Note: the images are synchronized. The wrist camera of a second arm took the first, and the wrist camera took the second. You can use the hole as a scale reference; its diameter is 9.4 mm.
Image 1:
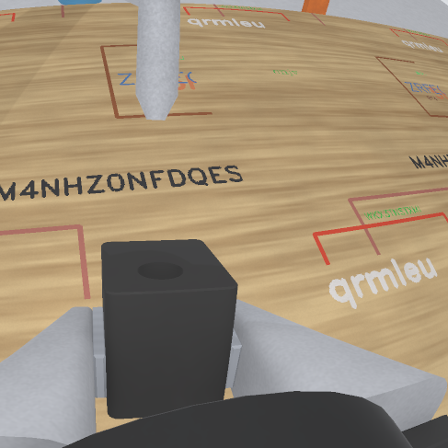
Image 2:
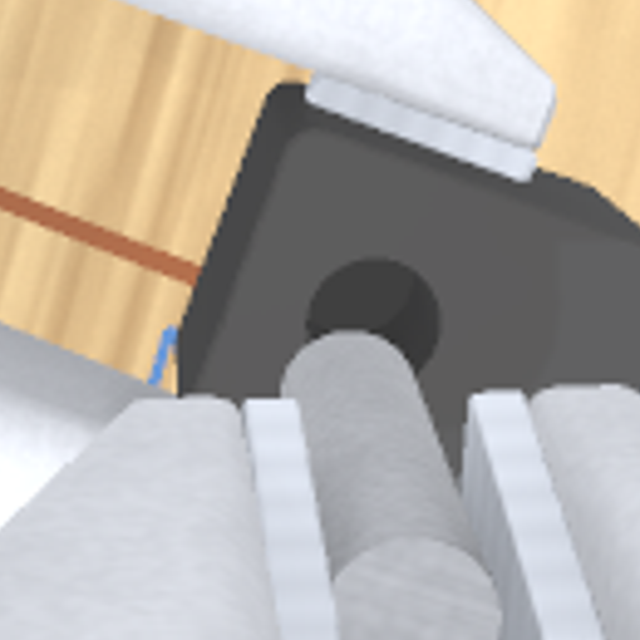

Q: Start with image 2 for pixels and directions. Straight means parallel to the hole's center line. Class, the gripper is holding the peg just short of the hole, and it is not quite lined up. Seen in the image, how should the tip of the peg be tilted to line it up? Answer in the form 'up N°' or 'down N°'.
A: down 2.2°
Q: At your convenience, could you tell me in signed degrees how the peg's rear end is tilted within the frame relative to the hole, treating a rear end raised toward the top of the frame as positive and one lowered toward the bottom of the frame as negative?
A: -2.2°
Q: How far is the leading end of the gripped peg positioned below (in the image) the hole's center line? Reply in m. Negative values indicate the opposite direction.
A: -0.0040
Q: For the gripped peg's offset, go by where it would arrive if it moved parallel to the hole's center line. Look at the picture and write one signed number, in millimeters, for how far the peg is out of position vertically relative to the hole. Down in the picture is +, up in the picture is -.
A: -4.0 mm
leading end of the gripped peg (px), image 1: [155, 119]
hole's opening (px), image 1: [160, 270]
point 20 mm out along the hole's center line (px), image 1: [162, 171]
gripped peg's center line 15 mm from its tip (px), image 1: [158, 34]
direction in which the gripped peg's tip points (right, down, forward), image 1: [-0.03, 0.98, 0.20]
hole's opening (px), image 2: [373, 324]
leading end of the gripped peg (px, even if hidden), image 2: [342, 373]
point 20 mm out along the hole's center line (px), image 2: [404, 397]
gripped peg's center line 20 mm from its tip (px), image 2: [374, 492]
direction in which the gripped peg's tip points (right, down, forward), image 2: [-0.02, -0.06, 1.00]
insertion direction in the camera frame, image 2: [-0.03, -0.02, 1.00]
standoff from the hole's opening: 0.0299 m
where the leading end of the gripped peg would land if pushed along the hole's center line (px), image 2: [307, 268]
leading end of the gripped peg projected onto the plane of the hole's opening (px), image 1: [153, 282]
